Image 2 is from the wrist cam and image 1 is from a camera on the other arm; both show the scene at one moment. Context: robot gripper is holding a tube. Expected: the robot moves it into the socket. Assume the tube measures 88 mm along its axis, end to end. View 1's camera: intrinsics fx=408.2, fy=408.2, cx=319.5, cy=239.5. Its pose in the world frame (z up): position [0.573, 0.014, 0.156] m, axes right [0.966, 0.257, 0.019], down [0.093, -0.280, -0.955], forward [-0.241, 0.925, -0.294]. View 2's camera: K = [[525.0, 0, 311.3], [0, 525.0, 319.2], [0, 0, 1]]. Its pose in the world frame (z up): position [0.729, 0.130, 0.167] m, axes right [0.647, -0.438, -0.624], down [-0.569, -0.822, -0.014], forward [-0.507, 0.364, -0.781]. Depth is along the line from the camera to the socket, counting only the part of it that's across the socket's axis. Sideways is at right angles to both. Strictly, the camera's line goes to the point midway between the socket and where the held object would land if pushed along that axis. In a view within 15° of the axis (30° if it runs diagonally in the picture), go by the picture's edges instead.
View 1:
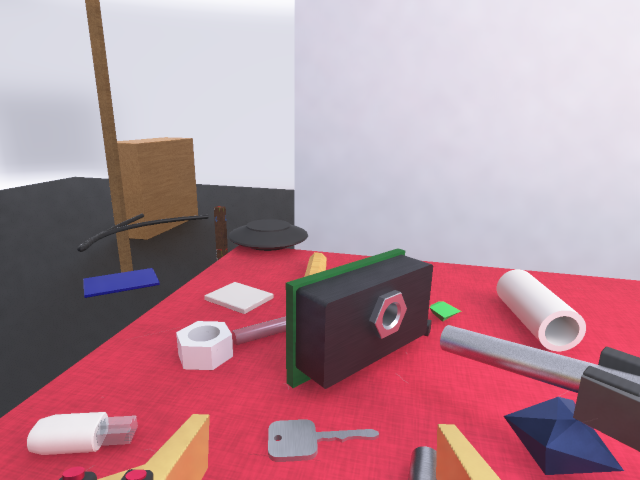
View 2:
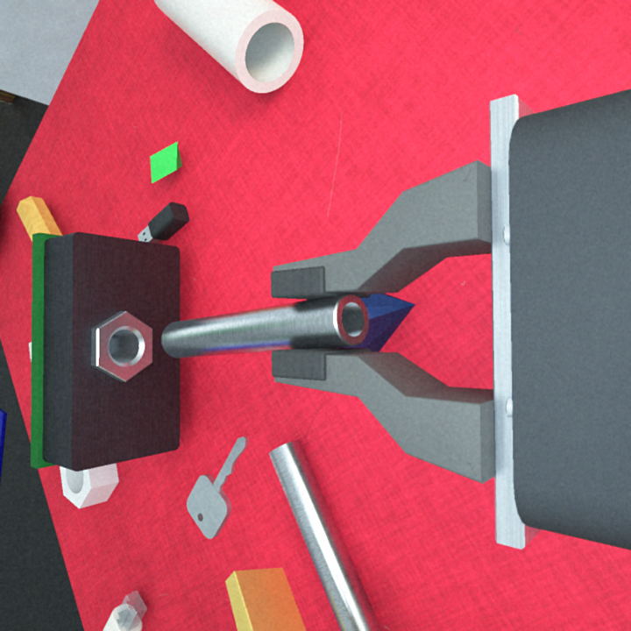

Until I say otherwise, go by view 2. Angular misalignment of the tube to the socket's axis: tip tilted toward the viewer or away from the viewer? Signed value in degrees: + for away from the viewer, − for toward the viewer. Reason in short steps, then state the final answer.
If it were straight, the tube would be seen about 37° from end-on
It's seen about 30° from end-on
Its back end leans 37 - 30 = 7° toward the viewer, so its tip points away from the viewer
=> 7
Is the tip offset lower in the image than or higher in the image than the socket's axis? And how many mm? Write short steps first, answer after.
Tip at [178, 339], socket at [126, 346]
Gap along the axis ≈ 34.8 mm
Pushed straight in, it lands at [126, 339]
Its miss has a component of 7.3 px toward the top of the picture
Scale that way ≈ 2.38 px/mm
Offset = 7.3 / 2.38 = 3.1 mm
=> higher, 3.1 mm
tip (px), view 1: [446, 337]
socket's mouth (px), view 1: [391, 315]
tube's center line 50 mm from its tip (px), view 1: [549, 367]
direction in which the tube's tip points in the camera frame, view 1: [-0.71, -0.10, 0.70]
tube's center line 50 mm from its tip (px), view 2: [261, 330]
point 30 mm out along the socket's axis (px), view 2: [170, 347]
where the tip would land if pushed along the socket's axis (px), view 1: [395, 314]
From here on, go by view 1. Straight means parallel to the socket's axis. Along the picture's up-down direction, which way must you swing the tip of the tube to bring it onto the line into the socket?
Upward
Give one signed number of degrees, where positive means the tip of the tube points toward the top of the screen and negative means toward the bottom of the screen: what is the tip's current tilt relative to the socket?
-8
